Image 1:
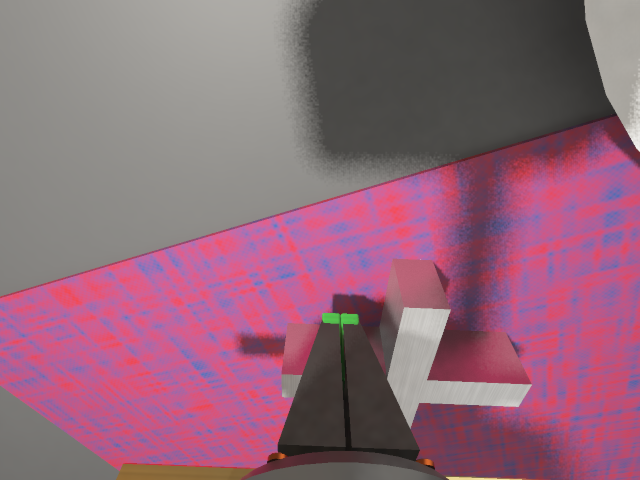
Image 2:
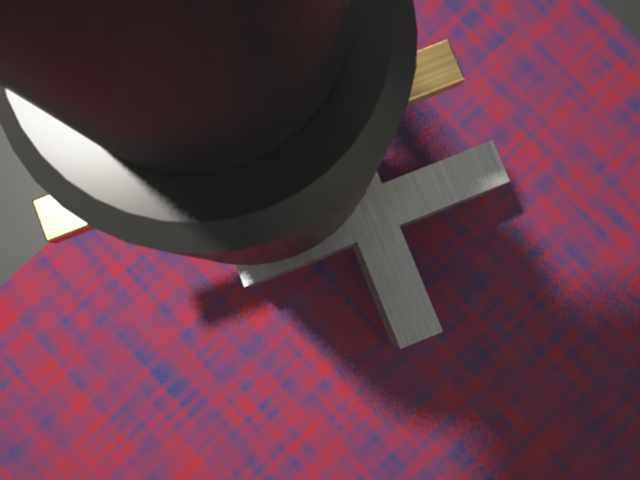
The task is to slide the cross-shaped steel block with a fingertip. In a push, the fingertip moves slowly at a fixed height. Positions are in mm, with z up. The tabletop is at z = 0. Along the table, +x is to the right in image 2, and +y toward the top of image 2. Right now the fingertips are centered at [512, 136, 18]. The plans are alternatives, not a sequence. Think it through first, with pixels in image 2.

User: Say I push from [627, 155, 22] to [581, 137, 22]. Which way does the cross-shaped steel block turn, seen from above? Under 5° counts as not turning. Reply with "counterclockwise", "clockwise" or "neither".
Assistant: Center of mass: [366, 217]
Path: [577, 128] to [454, 177]
Looking along the push, its line passes 1 mm right of the center of mass.
That leaves almost no lever to turn it.
Answer: neither

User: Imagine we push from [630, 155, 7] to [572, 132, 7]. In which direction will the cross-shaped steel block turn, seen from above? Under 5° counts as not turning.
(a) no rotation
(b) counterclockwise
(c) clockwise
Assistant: Center of mass: [366, 217]
Path: [567, 139] to [424, 195]
The line of the push goes through the center of mass.
That leaves almost no lever to turn it.
Answer: a

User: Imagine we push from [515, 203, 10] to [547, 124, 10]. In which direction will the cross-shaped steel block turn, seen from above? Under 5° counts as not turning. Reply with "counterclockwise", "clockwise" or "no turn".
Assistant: Center of mass: [366, 217]
Path: [282, 20] to [360, 214]
Looking along the push, its line passes 1 mm right of the center of mass.
That leaves almost no lever to turn it.
Answer: no turn
